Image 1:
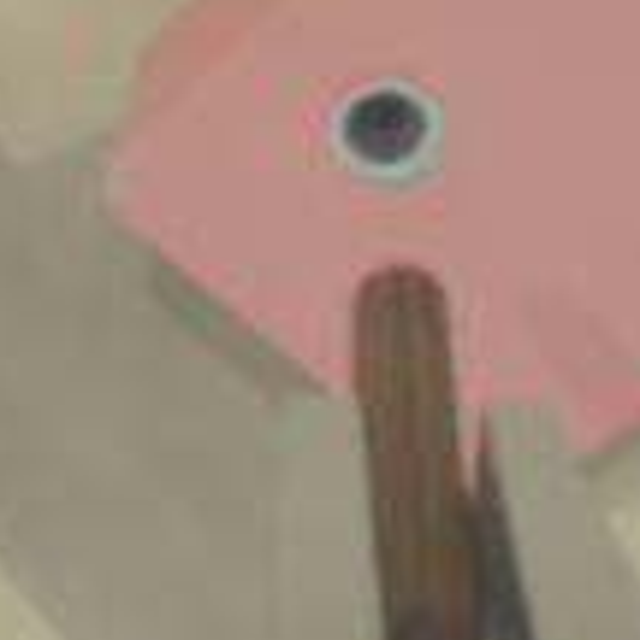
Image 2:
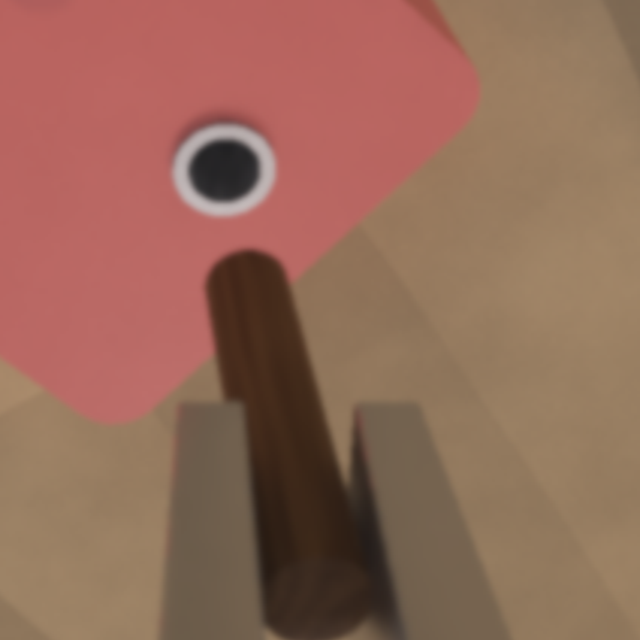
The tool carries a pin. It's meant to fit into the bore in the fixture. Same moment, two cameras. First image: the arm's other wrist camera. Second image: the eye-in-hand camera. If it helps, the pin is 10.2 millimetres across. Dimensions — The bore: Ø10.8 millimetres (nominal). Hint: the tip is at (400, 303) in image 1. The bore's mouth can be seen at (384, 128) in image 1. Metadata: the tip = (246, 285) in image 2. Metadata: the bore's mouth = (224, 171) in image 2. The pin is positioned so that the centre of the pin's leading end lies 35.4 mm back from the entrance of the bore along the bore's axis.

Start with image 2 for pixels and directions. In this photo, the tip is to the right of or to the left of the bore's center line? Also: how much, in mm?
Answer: 0.5 mm right
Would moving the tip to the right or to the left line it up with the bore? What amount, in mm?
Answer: 0.5 mm left
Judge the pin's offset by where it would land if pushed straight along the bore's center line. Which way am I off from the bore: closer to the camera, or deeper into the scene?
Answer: Closer to the camera.
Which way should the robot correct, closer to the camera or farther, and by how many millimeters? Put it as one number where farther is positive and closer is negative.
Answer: +3.4 mm
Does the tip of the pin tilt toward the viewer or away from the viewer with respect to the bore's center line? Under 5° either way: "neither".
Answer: neither
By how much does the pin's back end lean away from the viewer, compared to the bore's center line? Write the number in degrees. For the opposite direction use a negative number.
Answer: 0
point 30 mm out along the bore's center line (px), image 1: (399, 251)
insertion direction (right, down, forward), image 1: [0.02, -0.43, 0.90]
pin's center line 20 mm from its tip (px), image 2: (269, 389)
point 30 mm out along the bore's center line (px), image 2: (242, 285)
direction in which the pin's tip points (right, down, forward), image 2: [-0.06, -0.43, 0.90]
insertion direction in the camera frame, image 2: [-0.02, -0.43, 0.90]
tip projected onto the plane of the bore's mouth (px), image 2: (224, 149)
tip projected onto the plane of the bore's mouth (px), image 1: (382, 151)
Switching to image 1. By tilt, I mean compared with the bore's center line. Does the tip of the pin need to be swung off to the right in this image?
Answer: No.
